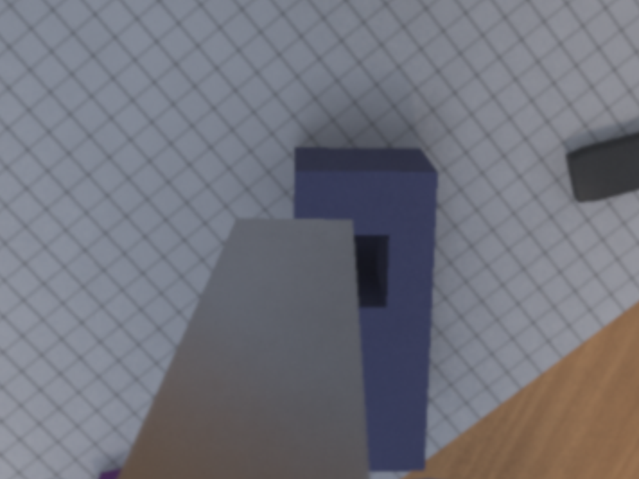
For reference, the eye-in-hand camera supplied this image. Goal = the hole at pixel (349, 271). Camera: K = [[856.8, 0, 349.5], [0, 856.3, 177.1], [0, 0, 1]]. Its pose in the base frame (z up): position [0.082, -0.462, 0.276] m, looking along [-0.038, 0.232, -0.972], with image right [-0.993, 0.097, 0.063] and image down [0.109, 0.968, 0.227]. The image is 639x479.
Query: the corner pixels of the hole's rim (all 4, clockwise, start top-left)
(311, 234), (389, 235), (386, 307), (310, 308)
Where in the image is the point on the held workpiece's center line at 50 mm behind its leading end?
(276, 387)
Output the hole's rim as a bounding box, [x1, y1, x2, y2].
[310, 234, 389, 308]
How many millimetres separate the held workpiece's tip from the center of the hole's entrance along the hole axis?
82.7 mm
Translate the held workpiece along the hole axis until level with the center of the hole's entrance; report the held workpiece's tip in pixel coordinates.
(294, 176)
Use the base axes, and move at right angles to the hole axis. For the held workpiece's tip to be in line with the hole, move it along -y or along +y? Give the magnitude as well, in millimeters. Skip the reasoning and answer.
+y, 30.8 mm
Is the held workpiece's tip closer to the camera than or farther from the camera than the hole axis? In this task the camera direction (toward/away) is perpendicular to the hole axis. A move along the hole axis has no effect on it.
Closer
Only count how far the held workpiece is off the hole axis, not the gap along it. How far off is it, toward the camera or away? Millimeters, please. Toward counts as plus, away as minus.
+30.8 mm
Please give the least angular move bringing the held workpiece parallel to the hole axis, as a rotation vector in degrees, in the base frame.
[-1, -3, 0]
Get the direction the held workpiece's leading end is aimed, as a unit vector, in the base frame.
[-0.05, 0.03, -1.00]
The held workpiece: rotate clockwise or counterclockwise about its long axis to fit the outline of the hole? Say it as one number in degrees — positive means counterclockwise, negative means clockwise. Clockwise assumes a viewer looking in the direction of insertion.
0.0
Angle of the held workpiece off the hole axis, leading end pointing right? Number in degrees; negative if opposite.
2.7
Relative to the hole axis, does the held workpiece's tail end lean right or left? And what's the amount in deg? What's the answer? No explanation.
Left, 2.7°
